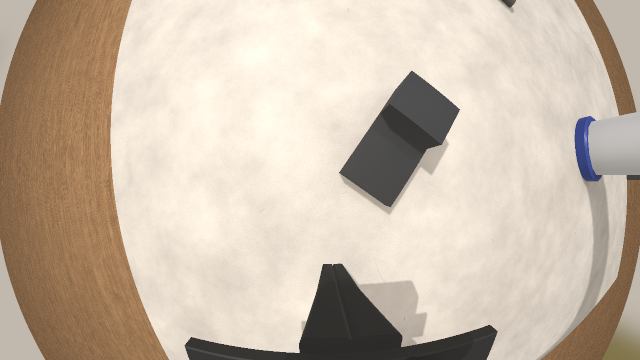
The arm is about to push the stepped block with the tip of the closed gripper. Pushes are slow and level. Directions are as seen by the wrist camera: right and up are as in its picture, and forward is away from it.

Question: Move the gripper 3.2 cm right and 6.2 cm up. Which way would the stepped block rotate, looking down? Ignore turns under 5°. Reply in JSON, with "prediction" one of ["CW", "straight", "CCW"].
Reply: {"prediction": "straight"}
